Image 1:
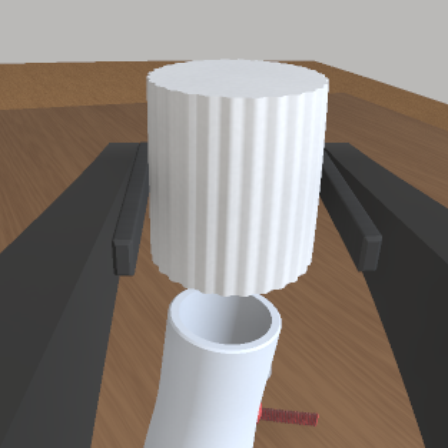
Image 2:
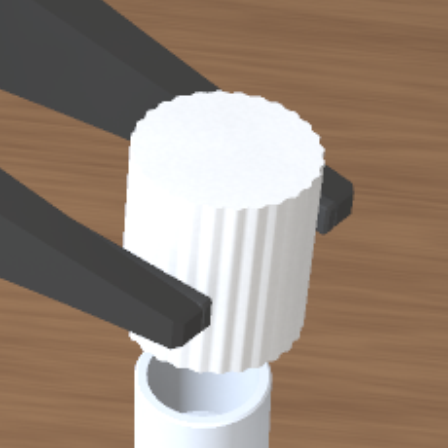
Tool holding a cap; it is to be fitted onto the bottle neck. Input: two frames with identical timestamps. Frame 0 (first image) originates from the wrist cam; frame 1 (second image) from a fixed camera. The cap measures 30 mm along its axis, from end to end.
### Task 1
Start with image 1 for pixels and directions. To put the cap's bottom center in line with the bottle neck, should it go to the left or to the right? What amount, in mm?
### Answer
Right, 0.9 mm
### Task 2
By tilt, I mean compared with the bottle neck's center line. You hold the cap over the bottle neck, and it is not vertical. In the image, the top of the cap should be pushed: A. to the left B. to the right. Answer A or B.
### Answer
B
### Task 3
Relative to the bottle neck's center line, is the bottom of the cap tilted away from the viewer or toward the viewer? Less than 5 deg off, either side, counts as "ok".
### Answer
ok
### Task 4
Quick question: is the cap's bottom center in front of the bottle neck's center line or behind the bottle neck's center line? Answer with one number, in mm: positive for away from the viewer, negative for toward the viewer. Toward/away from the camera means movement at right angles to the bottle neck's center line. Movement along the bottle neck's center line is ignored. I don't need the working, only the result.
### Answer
0.6
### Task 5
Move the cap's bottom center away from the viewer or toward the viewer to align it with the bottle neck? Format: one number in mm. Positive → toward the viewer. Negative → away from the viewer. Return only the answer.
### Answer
0.6
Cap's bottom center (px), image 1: (231, 249)
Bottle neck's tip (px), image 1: (225, 314)
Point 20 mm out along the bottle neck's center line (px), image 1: (242, 217)
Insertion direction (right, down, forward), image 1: [-0.09, 0.96, 0.26]
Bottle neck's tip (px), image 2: (203, 374)
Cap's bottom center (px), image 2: (211, 310)
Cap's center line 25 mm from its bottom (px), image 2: (225, 175)
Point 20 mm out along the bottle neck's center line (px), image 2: (204, 279)
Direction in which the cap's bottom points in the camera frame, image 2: [-0.08, 0.78, 0.62]
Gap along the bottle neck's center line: 13.3 mm
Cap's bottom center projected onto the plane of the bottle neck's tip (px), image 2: (210, 373)
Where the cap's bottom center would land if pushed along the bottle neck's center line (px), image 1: (220, 311)
